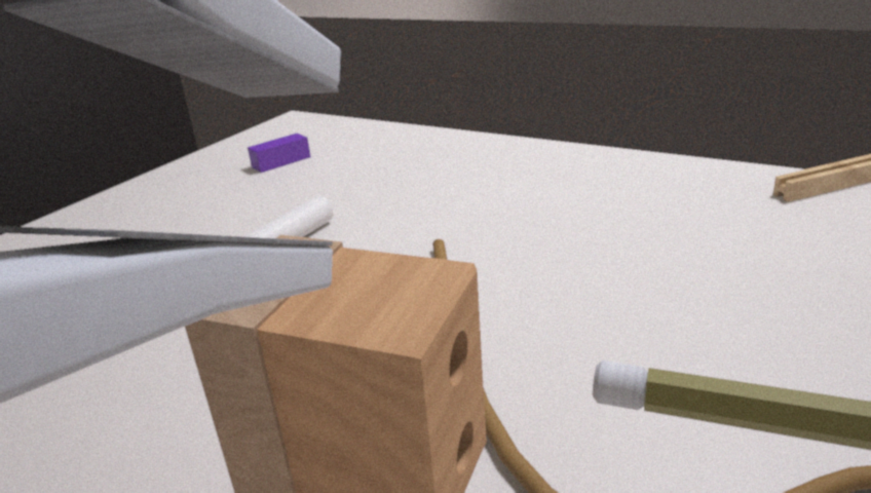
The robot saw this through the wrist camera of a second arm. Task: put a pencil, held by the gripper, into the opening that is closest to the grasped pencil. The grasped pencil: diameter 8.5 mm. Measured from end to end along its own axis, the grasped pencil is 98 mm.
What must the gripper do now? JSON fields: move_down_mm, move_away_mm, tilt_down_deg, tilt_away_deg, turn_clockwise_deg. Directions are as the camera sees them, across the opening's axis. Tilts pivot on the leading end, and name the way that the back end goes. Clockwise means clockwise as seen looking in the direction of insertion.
{"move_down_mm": 0.1, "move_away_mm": -0.7, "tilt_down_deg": 1, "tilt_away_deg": 0, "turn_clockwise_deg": 0}
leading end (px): (594, 380)
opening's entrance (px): (458, 358)
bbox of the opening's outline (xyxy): [449, 330, 467, 386]
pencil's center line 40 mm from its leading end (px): (822, 417)
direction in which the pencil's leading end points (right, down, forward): [-0.93, -0.10, 0.34]
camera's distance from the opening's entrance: 14.6 cm
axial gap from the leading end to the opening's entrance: 28.5 mm
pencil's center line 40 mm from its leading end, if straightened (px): (822, 420)
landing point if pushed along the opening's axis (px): (459, 357)
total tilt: 1°
